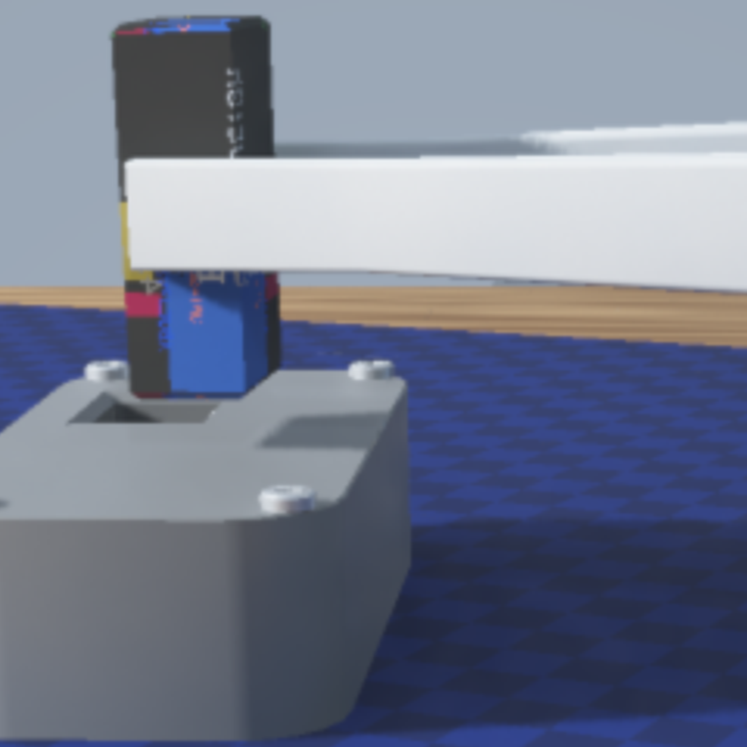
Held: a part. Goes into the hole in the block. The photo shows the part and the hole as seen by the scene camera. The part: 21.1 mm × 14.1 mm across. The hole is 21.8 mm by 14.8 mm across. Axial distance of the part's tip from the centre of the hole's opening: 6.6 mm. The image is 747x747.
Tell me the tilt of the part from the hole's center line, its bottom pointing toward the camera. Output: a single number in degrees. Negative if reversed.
0

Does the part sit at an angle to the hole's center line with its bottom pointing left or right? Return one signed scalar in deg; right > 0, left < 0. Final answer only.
0

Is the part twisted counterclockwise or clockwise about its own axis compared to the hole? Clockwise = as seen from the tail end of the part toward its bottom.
clockwise

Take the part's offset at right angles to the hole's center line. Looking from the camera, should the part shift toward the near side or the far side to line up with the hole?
Far side

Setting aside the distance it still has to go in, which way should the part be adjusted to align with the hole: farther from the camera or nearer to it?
Farther

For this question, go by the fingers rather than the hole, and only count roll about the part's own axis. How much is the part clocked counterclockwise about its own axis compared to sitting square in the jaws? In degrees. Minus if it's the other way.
0

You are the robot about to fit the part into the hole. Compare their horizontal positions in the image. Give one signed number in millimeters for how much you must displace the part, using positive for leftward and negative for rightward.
+7.3 mm

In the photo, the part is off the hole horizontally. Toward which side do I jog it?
The left side

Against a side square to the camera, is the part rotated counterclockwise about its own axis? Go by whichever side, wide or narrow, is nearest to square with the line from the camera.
no

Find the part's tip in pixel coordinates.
(208, 386)

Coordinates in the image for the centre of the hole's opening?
(152, 406)

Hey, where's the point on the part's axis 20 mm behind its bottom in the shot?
(201, 221)

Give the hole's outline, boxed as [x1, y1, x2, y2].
[79, 391, 220, 421]

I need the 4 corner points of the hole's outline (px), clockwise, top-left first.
(79, 421), (113, 392), (220, 391), (193, 421)

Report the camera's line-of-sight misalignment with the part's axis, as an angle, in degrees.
80

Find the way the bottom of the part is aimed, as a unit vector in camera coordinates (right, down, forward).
[0.02, 0.95, 0.30]

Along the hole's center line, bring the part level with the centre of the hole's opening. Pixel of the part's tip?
(210, 439)
